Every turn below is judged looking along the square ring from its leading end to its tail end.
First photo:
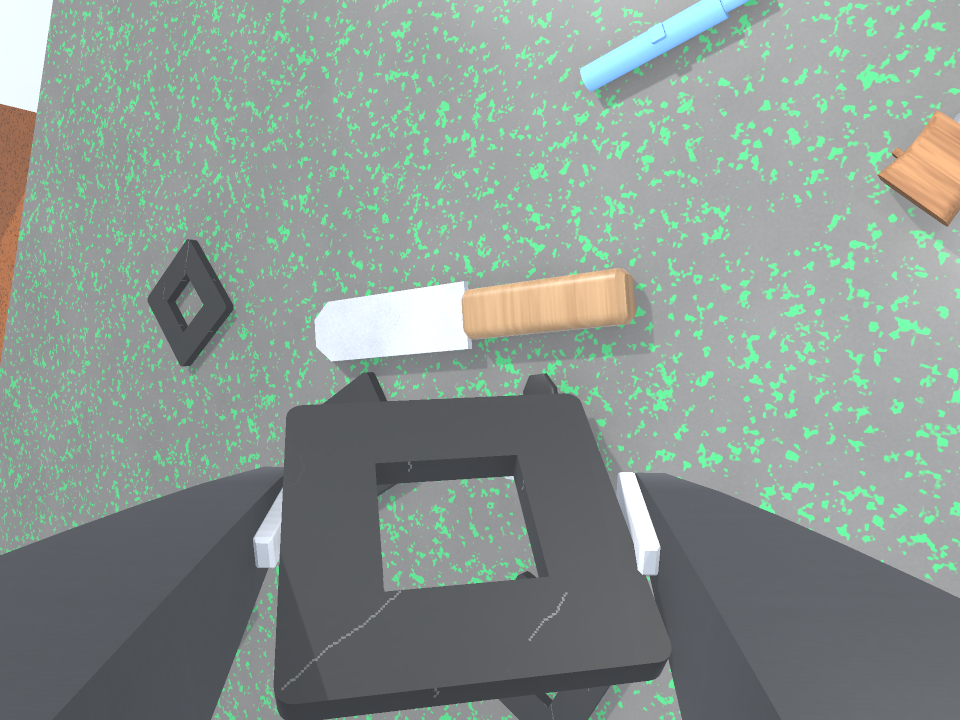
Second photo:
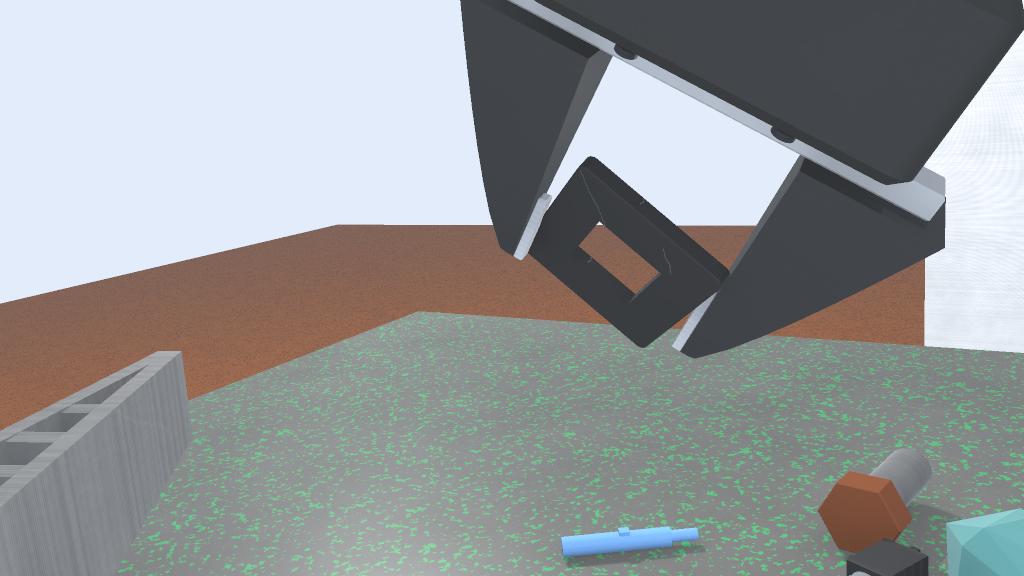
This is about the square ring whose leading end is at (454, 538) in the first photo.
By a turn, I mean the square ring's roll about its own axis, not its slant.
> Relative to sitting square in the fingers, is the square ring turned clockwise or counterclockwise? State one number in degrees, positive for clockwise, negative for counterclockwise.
+11
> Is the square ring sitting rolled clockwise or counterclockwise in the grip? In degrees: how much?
clockwise, 11 deg
